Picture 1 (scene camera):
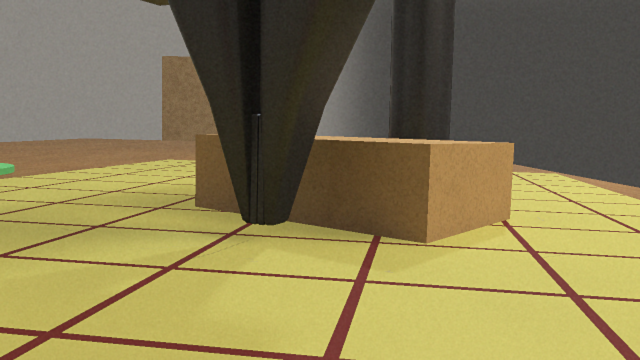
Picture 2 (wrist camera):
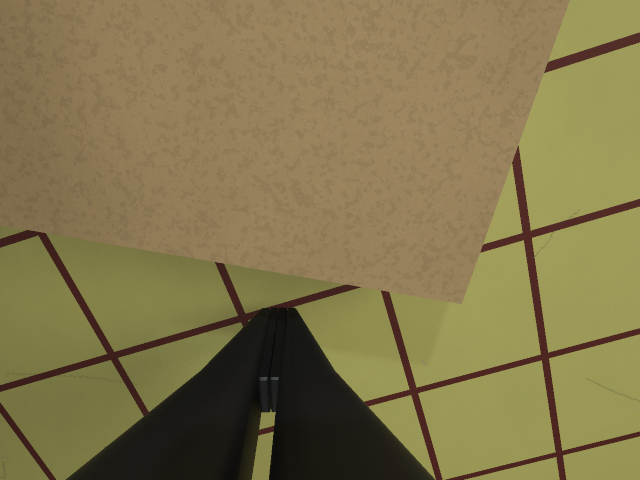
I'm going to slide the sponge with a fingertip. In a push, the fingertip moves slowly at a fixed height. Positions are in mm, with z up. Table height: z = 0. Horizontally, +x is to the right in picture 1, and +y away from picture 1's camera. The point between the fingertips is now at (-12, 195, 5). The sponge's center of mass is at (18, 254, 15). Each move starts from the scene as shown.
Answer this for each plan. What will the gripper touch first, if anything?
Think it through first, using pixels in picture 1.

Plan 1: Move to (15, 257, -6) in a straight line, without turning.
Path of the gripper's tip: (265, 222) to (342, 224)
Height above the table: 5 mm to -6 mm
After 18 mm, a finger hits the sponge at (334, 140).
Answer: The sponge

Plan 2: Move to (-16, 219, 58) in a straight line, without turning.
Path of the gripper's tip: (265, 222) to (263, 59)
Height above the table: 5 mm to 58 mm
Nothing is in the way.
Answer: Nothing

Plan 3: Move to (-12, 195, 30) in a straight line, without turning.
Path of the gripper's tip: (265, 222) to (266, 140)
Height above the table: 5 mm to 30 mm
Nothing is in the way.
Answer: Nothing
